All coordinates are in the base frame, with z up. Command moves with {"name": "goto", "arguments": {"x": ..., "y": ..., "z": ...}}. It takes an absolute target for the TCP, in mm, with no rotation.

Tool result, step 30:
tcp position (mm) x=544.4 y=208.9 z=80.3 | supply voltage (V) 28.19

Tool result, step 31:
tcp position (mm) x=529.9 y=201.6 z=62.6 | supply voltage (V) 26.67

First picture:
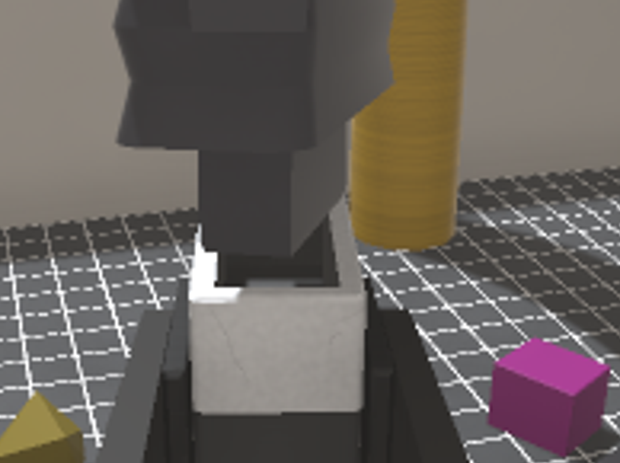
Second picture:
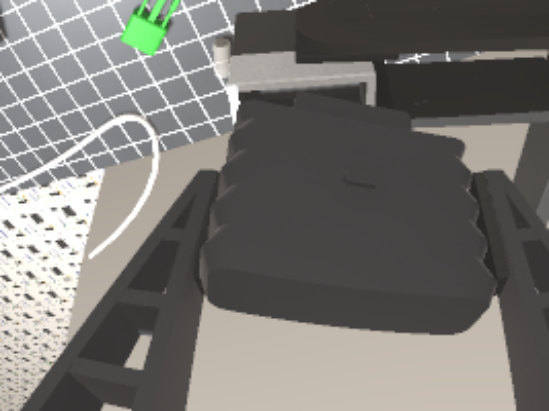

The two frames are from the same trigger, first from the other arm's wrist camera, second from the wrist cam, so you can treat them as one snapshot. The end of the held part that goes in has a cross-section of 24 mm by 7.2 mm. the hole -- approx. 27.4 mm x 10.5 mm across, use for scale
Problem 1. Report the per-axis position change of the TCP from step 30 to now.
x=-14.5 y=-7.3 z=-17.7
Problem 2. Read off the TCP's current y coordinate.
201.6 mm
